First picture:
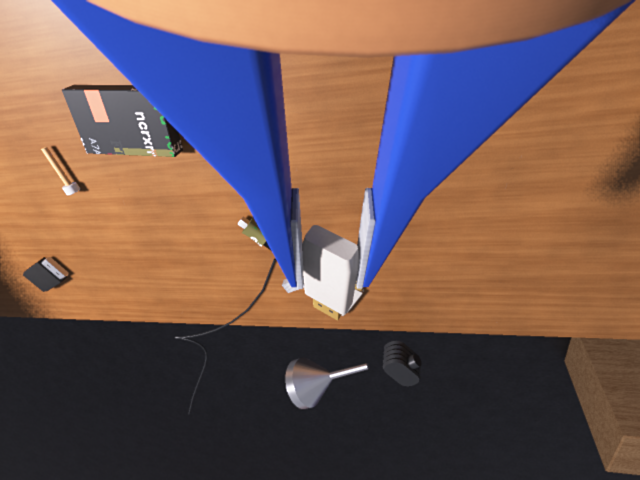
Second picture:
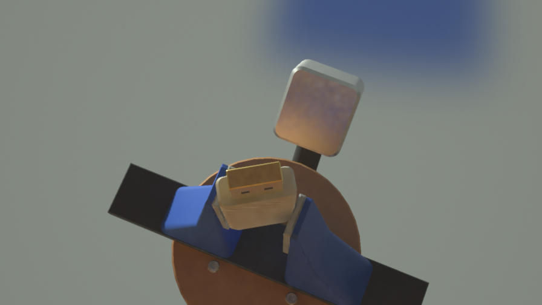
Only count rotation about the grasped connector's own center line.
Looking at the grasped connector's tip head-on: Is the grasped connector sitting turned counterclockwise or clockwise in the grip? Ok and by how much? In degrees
counterclockwise, 32°
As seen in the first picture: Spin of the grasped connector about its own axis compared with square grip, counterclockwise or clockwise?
clockwise
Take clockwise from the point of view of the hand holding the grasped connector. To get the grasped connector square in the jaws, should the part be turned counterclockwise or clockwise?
counterclockwise
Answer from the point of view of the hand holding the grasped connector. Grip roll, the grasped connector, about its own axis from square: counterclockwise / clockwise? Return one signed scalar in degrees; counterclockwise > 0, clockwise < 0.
-32
